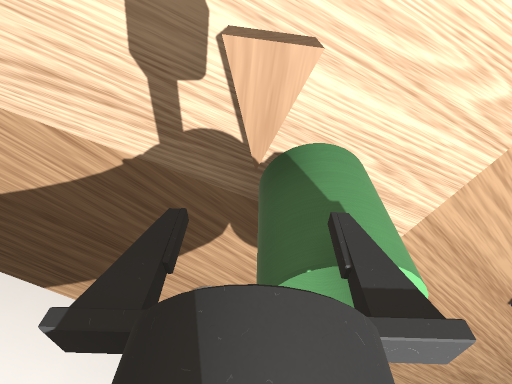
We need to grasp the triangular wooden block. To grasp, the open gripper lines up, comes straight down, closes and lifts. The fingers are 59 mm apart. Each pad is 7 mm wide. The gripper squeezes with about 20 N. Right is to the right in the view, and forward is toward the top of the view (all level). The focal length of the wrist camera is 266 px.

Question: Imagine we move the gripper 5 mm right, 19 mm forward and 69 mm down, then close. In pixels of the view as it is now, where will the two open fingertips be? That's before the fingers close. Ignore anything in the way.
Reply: (218, 107) and (321, 109)

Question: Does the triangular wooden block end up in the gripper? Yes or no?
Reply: Yes
